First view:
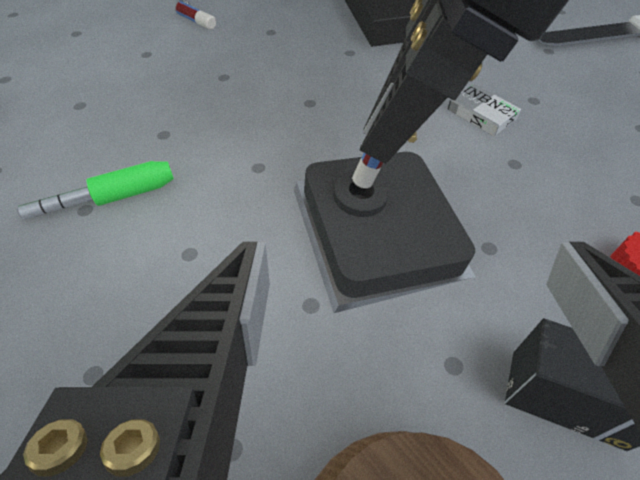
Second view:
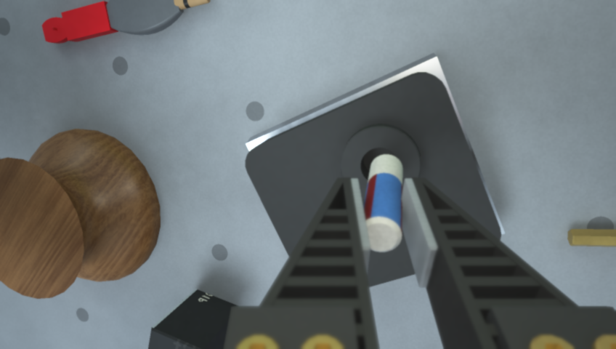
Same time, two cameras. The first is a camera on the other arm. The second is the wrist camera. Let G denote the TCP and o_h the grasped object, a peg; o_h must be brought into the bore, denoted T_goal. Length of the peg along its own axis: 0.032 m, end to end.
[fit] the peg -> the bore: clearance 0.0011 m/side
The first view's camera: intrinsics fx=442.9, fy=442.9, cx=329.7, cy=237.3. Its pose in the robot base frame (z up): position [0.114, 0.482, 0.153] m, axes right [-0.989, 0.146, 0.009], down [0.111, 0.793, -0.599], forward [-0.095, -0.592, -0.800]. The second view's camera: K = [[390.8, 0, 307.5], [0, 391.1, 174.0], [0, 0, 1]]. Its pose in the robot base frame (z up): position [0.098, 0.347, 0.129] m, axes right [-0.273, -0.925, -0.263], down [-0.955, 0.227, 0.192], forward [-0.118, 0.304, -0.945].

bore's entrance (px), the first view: (361, 189)
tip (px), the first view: (361, 181)
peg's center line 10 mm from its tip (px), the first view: (370, 164)
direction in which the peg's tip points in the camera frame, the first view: [-0.27, 0.58, 0.77]
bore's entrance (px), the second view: (379, 166)
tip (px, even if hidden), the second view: (386, 167)
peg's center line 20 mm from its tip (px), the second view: (382, 205)
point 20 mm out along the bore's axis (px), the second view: (375, 188)
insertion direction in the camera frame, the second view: [0.22, -0.28, 0.93]
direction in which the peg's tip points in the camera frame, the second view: [0.22, -0.44, 0.87]
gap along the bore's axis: 2.6 mm
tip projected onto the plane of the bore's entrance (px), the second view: (386, 165)
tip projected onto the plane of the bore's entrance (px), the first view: (360, 186)

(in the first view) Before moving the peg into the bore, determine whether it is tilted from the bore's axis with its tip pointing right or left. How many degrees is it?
10 degrees left

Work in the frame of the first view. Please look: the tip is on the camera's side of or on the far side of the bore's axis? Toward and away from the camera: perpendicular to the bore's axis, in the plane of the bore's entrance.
far side

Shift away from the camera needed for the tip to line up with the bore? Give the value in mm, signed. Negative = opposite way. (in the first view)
-1.9

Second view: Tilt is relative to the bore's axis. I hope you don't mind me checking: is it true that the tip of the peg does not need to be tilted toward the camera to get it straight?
Yes
